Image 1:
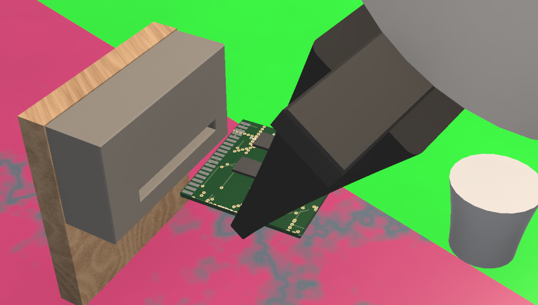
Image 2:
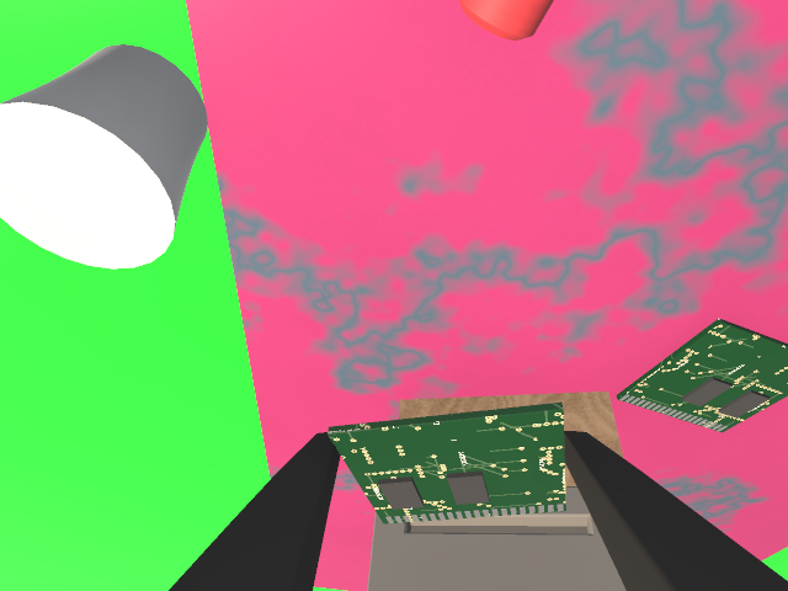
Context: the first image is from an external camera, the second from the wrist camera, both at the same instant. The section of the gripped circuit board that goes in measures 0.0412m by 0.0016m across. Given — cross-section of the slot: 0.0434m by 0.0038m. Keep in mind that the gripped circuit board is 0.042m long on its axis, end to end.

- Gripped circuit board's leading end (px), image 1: (212, 155)
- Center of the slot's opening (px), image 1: (180, 158)
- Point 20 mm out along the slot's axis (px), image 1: (231, 176)
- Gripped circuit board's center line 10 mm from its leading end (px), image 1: (239, 164)
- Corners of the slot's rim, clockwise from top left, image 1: (140, 190), (214, 120), (215, 129), (141, 199)
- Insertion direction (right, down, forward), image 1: [-0.87, -0.30, 0.39]
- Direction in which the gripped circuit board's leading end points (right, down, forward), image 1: [-0.89, -0.28, 0.36]
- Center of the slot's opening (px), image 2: (495, 524)
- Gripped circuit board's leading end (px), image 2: (471, 514)
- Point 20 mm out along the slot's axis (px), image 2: (489, 487)
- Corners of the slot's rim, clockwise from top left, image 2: (407, 516), (588, 516), (591, 532), (406, 531)
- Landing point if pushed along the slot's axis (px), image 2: (475, 531)
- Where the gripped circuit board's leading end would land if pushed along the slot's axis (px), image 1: (187, 146)

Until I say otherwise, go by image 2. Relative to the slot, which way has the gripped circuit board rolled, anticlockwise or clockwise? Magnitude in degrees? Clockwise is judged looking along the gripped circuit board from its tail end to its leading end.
3 deg anticlockwise

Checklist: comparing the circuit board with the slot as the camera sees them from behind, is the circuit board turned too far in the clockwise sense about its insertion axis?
No

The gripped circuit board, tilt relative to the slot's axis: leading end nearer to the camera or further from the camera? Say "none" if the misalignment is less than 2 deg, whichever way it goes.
none
